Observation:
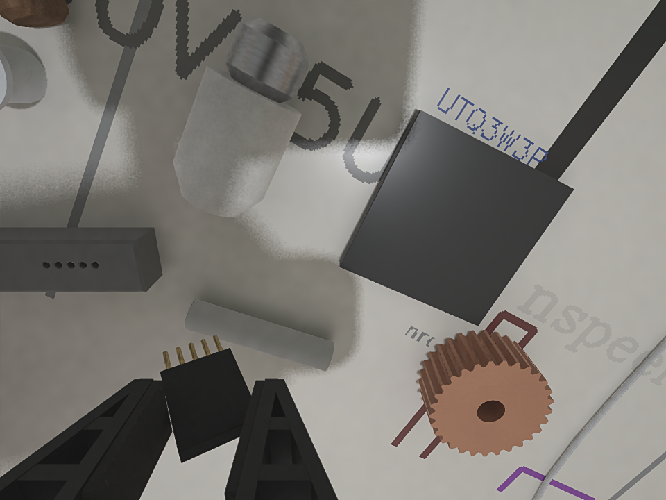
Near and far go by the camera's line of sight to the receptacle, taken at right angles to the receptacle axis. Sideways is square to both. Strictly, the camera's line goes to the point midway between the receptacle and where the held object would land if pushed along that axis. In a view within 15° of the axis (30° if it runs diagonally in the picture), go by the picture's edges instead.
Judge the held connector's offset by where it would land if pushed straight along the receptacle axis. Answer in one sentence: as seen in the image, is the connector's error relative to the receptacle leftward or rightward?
Its error is rightward.

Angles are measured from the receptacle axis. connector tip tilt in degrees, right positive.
-28

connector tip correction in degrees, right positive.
28
